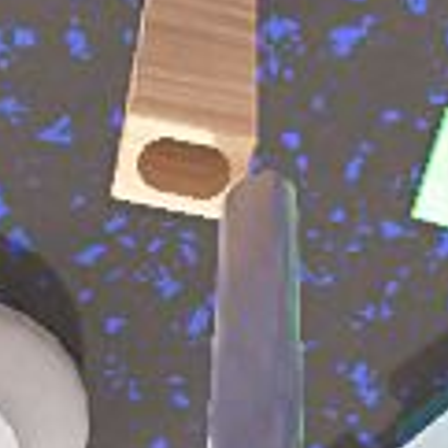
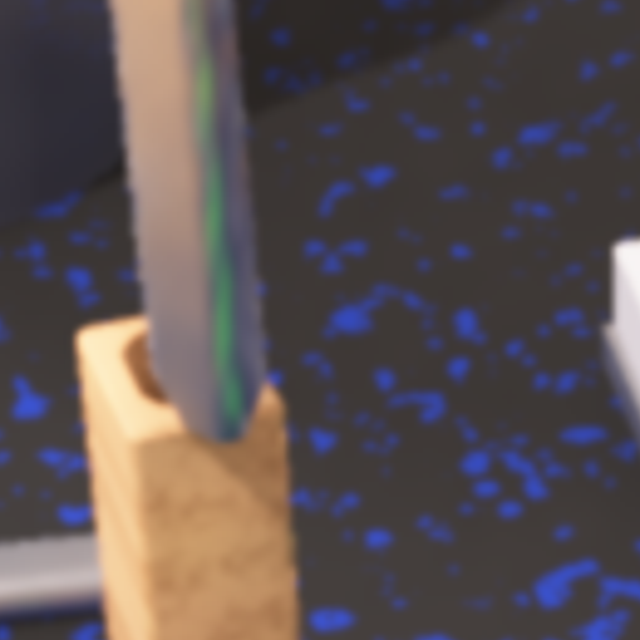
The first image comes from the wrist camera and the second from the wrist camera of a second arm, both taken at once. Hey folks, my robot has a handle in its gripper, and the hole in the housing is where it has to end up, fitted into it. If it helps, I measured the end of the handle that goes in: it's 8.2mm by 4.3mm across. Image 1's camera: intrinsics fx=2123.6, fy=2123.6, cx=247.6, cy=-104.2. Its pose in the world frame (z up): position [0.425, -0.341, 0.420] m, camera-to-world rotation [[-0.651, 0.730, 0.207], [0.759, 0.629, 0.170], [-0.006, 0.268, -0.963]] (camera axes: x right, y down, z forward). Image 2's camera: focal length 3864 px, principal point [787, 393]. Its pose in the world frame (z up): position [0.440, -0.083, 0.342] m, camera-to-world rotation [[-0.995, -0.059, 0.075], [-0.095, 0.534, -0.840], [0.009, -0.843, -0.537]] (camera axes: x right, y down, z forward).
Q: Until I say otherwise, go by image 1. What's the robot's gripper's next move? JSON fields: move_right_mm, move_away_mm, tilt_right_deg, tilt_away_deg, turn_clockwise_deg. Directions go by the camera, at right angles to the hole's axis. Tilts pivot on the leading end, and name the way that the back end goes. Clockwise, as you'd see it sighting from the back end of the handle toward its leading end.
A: {"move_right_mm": -8.1, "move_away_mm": -1.3, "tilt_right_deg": 0, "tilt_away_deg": -1, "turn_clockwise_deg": 32}
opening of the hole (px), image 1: [184, 168]
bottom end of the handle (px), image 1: [259, 184]
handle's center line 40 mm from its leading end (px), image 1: [256, 369]
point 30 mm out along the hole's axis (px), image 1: [172, 294]
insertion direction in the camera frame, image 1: [0.01, -0.27, 0.96]
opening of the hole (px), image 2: [178, 365]
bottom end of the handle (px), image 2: [213, 425]
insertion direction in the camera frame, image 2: [-0.01, 0.84, 0.54]
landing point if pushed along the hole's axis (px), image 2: [214, 430]
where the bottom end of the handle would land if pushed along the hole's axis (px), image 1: [259, 183]

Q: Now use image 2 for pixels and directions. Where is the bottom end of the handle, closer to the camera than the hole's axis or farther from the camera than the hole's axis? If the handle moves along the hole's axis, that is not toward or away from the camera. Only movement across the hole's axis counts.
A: closer
